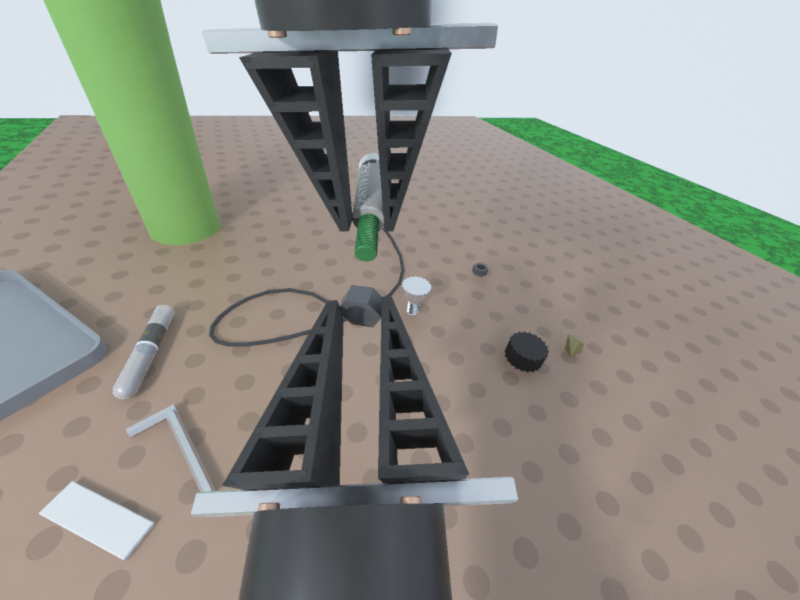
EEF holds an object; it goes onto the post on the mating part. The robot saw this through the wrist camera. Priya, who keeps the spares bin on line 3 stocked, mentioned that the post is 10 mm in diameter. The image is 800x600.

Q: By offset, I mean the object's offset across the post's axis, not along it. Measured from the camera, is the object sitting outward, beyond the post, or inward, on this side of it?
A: Outward

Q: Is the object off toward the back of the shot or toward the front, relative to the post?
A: Toward the back

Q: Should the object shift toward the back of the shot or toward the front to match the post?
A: Toward the front

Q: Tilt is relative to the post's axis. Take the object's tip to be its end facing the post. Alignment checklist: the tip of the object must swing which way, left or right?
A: left

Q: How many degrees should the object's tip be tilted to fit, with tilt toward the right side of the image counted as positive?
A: -12°

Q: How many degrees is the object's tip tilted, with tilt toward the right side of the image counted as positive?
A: 12°

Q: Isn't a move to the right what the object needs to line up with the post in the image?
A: No

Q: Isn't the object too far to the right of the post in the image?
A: Yes
